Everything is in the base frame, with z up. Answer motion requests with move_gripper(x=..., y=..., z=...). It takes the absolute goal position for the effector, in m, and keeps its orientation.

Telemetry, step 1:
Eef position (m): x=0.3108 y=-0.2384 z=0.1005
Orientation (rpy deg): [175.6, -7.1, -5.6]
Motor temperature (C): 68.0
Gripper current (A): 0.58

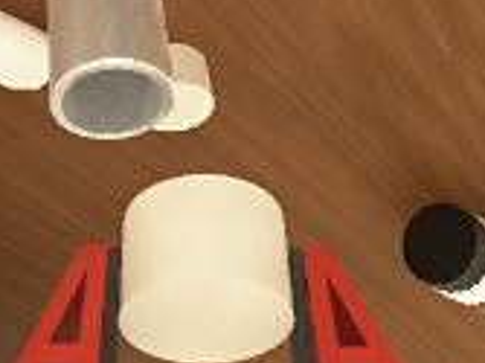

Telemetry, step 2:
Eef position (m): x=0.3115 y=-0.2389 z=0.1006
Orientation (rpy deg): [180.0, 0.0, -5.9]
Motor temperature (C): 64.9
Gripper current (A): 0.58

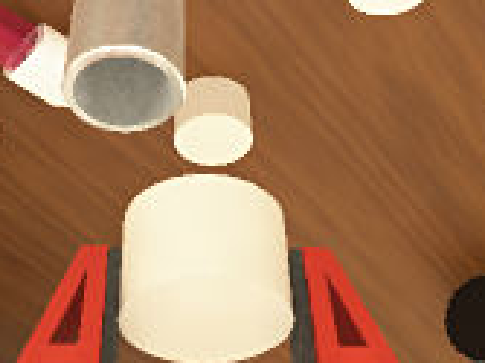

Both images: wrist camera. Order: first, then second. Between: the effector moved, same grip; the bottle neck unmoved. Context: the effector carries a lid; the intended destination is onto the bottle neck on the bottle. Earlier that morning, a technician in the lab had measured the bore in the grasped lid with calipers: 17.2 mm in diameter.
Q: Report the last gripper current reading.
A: 0.58 A
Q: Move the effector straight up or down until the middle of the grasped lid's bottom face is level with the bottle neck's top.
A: move_gripper(x=0.3115, y=-0.2389, z=0.0904)
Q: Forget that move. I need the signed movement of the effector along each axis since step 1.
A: x=0.0007 y=-0.0005 z=0.0001
